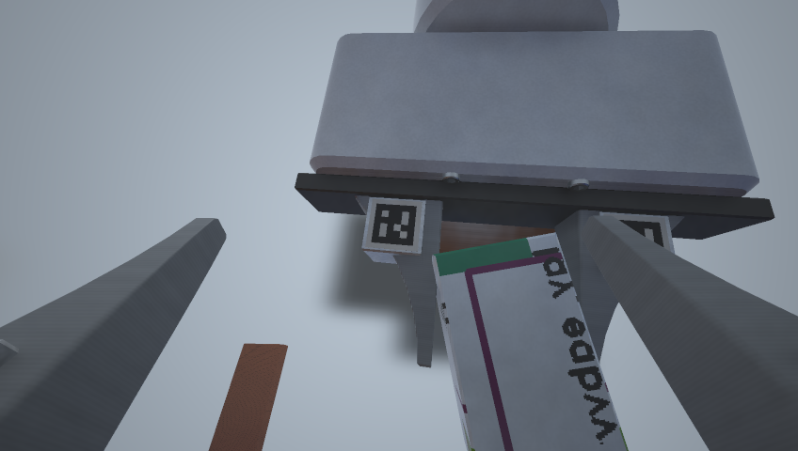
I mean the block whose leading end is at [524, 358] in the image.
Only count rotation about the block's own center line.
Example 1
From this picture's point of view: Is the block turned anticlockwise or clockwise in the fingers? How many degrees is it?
Anticlockwise, 15°
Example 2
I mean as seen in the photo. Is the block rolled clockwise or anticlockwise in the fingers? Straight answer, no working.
Anticlockwise
